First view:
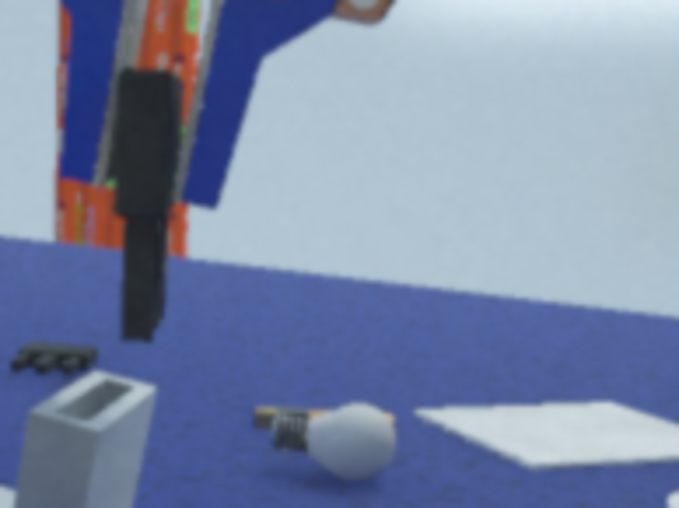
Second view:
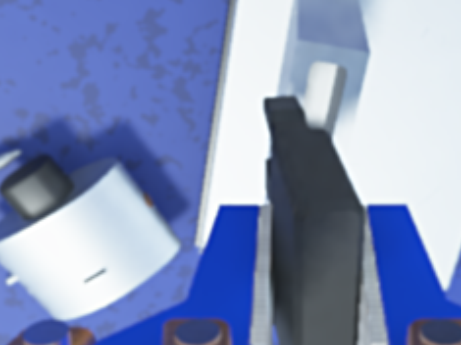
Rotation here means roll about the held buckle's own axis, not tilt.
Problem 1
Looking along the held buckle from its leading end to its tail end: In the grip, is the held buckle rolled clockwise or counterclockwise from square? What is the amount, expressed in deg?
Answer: 0 degrees
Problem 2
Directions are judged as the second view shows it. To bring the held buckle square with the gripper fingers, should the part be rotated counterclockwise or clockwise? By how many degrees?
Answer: 0 degrees
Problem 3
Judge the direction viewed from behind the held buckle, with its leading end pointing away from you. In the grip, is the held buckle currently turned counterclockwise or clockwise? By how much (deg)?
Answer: 0 degrees
